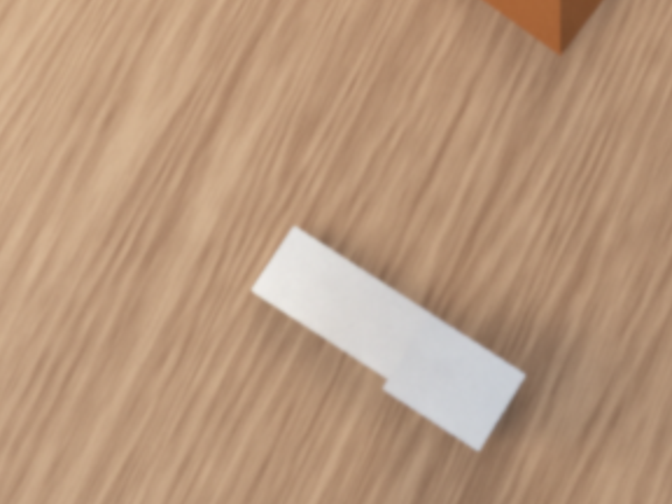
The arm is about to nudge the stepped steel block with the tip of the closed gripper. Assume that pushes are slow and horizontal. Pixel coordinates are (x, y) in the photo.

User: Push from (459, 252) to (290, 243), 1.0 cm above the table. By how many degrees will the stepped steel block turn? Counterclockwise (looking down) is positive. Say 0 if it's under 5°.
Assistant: 15
